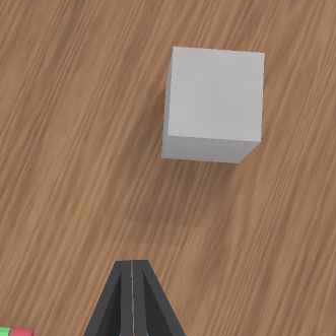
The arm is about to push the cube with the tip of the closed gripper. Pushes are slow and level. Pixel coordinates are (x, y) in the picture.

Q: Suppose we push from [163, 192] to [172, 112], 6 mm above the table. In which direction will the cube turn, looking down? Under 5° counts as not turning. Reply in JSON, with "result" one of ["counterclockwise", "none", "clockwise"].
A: {"result": "clockwise"}
